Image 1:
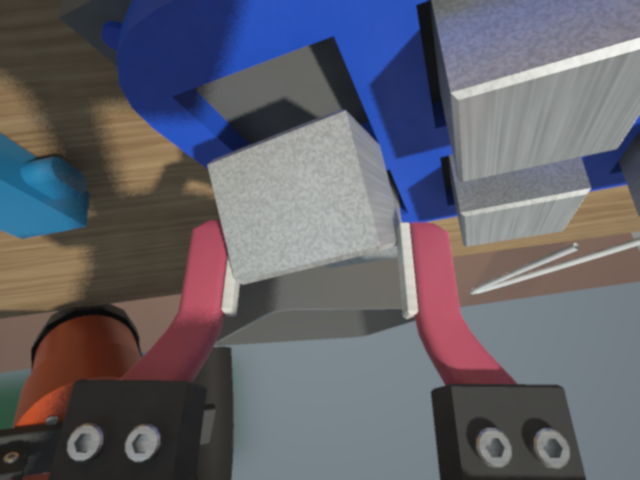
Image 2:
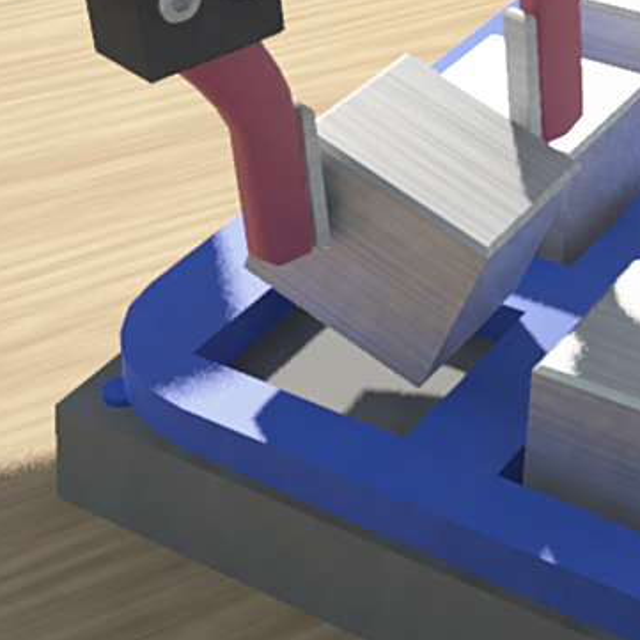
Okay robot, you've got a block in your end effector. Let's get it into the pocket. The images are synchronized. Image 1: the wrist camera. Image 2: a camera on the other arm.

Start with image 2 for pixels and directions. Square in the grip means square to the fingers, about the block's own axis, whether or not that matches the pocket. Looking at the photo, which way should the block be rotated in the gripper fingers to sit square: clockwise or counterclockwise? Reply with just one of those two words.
clockwise

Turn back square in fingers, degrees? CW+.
+20.9°

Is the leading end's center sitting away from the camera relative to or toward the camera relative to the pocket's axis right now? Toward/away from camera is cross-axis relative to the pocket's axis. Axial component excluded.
away

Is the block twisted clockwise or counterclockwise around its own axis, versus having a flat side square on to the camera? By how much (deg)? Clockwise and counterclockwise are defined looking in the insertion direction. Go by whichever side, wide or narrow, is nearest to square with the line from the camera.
14.2° clockwise

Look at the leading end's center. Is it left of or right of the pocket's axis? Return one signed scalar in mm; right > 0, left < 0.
2.3

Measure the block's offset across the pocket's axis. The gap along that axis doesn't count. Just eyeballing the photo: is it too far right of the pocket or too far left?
It's too far right.

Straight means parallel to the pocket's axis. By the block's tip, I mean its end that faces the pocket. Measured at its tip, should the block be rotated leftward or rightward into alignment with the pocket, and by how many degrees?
Rightward, 18.8°

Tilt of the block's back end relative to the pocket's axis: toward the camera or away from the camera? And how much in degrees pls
6.6° toward

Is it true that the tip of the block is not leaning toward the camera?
Yes

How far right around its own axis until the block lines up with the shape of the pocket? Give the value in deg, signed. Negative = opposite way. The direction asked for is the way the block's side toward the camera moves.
-2.1
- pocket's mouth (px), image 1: x=287, y=122
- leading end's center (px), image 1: x=301, y=150
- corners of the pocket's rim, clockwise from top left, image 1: x=171, y=96, x=333, y=35, x=379, y=143, x=259, y=175
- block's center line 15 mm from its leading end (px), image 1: x=319, y=222
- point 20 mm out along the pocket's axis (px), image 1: x=290, y=211
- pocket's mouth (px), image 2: x=361, y=332
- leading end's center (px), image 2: x=380, y=284
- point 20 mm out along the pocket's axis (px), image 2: x=363, y=199
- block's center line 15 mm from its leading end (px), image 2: x=422, y=196
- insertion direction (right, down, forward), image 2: [0.02, 0.82, 0.58]
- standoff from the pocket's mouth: 6.5 mm
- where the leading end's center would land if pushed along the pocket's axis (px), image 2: x=379, y=326
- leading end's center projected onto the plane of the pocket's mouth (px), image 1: x=300, y=122
